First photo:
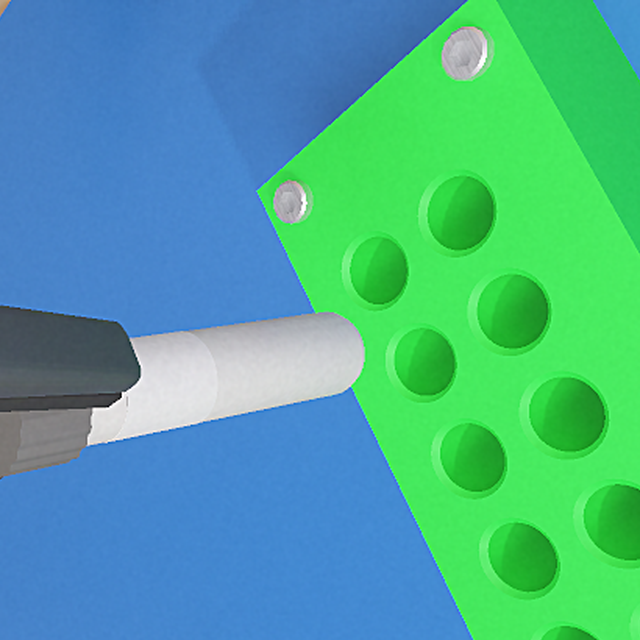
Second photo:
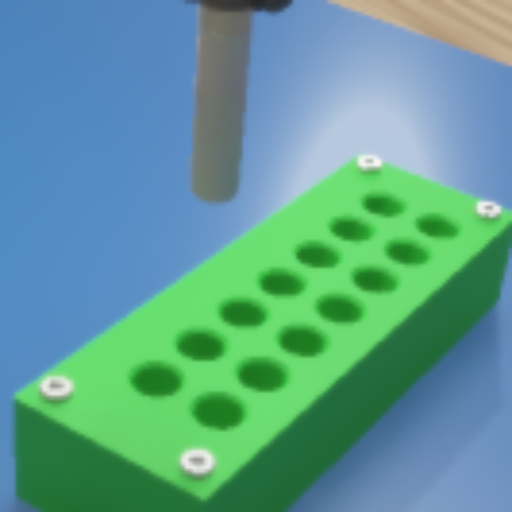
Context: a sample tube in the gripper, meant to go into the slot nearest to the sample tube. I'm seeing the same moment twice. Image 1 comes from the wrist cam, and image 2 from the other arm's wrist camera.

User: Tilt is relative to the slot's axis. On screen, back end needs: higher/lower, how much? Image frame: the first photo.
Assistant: Lower, 2°
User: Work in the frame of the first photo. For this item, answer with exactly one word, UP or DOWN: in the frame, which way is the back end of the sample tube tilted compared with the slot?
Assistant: UP
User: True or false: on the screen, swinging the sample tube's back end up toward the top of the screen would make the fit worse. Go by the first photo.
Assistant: True
